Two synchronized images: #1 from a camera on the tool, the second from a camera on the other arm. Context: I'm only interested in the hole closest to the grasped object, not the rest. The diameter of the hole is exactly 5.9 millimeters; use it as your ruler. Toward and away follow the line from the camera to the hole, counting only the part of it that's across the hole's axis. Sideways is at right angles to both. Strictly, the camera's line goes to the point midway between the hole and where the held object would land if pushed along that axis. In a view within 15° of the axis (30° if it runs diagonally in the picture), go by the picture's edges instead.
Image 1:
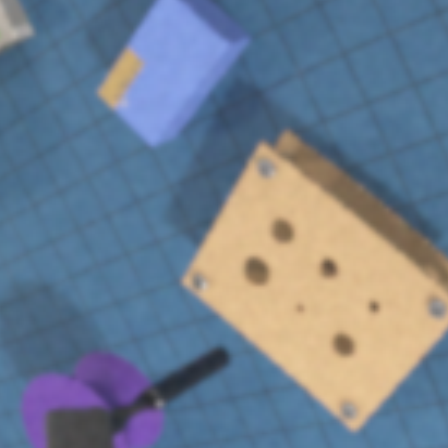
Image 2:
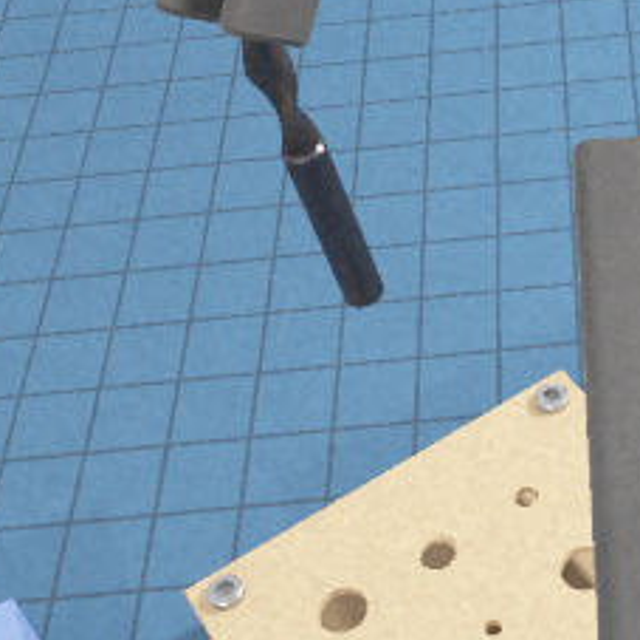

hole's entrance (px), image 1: [327, 268]
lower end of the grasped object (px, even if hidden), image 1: [222, 355]
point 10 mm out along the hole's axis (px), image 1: [313, 280]
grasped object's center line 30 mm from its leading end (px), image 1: [145, 402]
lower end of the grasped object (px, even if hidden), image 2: [365, 294]
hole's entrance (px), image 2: [436, 552]
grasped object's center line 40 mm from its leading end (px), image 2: [272, 76]
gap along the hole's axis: 62.1 mm
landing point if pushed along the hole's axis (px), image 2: [436, 552]
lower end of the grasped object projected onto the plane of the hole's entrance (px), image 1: [327, 268]

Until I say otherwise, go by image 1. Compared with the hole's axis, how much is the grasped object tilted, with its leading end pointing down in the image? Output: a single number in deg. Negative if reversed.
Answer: 5

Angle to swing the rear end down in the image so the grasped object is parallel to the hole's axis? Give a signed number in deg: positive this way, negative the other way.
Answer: 5
